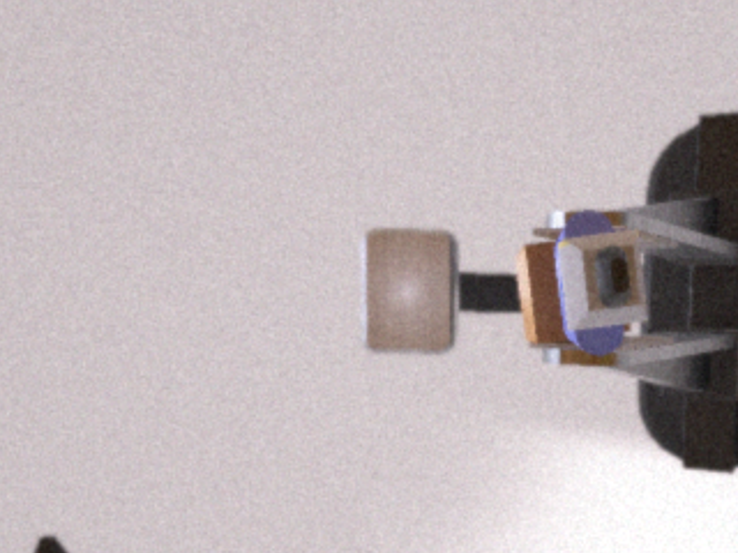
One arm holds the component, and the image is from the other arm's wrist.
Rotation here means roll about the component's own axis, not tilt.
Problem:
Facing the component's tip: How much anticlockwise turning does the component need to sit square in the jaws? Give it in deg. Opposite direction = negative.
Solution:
-8

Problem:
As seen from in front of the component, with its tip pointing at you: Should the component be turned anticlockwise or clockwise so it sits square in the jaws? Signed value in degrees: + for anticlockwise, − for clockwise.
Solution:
-8
